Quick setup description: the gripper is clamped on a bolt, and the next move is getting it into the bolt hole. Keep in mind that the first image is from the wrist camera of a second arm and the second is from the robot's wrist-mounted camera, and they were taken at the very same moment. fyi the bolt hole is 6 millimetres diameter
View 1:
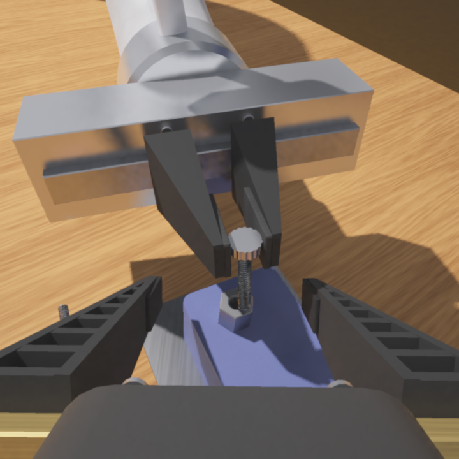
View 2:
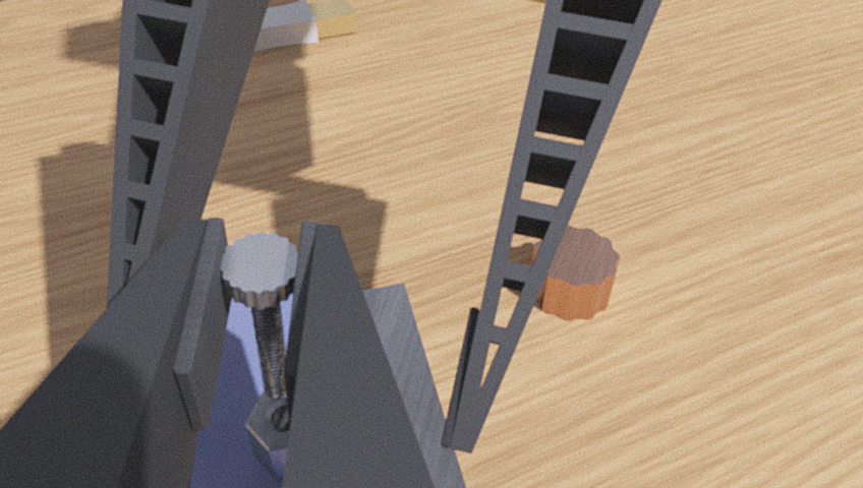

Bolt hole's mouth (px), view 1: [236, 302]
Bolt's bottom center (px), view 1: [244, 305]
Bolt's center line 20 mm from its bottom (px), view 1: [244, 273]
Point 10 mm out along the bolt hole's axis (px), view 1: [239, 288]
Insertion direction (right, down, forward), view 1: [-0.08, 0.68, 0.73]
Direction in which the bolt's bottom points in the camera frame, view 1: [0.02, 0.72, 0.70]
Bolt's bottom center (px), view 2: [276, 388]
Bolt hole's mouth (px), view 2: [285, 415]
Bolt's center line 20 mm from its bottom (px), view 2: [268, 328]
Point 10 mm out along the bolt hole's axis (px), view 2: [278, 384]
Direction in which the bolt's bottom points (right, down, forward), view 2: [-0.09, 0.66, 0.75]
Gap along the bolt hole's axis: 3.1 mm
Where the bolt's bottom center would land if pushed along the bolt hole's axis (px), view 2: [278, 398]
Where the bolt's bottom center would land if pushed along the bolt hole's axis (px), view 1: [243, 309]
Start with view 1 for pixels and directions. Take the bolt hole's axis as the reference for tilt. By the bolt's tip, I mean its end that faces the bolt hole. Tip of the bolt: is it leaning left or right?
Right.
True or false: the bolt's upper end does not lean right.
true
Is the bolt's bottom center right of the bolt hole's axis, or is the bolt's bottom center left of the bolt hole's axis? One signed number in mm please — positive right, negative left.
3.2
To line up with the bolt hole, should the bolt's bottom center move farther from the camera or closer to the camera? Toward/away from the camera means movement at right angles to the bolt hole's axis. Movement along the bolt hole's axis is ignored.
Farther
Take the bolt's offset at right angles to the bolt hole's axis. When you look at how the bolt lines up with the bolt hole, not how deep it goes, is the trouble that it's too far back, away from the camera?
No
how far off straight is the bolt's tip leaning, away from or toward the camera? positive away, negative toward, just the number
-2°
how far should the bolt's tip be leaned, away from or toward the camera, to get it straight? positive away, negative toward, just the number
+2°
